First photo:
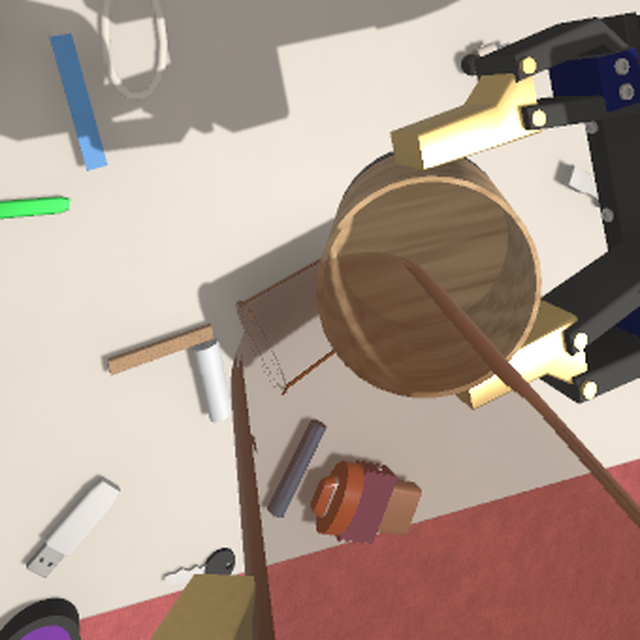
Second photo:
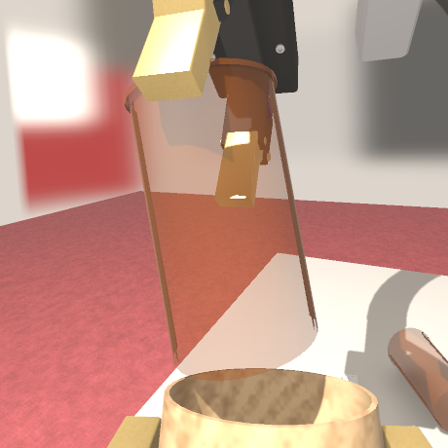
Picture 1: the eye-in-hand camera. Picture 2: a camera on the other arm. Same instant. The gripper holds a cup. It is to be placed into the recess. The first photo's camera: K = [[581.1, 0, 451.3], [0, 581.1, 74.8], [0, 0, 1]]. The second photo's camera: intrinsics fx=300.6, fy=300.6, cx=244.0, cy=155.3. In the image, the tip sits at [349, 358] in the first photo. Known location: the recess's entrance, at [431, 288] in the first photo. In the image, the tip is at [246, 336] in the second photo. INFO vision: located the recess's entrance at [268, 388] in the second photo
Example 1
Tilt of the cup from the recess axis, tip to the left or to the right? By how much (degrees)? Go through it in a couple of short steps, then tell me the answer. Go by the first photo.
Tip at [349, 358]
50 mm back along its center line: [439, 560]
If it were straight, that would be at [324, 546]
The difference has a component of 114.4 px to the right
At about 6.96 px/mm, that's 114.4 / 6.96 = 16.4 mm
Its back end leans asin(16.4 / 50) = 19° that way, so its tip points to the left
Final answer: Left, 19°
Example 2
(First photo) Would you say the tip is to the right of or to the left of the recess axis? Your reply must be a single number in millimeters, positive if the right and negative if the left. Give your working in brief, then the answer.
Tip at [349, 358], recess at [431, 288]
Gap along the axis ≈ 10.5 mm
Pushed straight in, it lands at [352, 335]
Its miss has a component of 78.6 px to the left
Scale that way ≈ 4.1 px/mm
Offset = 78.6 / 4.1 = 19.2 mm
Final answer: -19.2
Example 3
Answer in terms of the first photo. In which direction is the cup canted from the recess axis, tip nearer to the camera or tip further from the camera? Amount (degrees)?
Nearer, 8°
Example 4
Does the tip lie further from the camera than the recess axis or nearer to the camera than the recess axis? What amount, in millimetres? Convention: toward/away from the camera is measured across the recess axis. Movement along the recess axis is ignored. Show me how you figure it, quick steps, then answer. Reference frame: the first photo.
The first photo: tip at [349, 358], recess at [431, 288]
The second photo: tip at [246, 336], recess at [268, 388]
Let g be the gap along the axis, d the offset away from the first photo's camera, and s the offset to the right in the first photo
s ≈ -19.2 mm
In the first photo it looks 11.2 mm out along the axis: 0.39 g + 0.91 d + 0.15 s = 11.2
In the second photo it looks 14.5 mm out along the axis: 0.98 g + 0.03 d - 0.21 s = 14.5
Solving: g = 10.3 mm, d = 11.0 mm
Final answer: Further, 11.0 mm
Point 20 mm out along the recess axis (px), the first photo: [437, 326]
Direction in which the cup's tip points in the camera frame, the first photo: [-0.42, -0.17, 0.89]
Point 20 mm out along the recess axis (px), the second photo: [267, 307]
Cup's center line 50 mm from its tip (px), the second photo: [221, 195]
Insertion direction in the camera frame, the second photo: [-0.02, 0.90, -0.43]
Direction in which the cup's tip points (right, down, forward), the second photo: [0.19, 0.97, -0.15]
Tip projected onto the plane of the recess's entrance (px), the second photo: [245, 371]
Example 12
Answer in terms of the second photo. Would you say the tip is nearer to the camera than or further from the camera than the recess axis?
Further
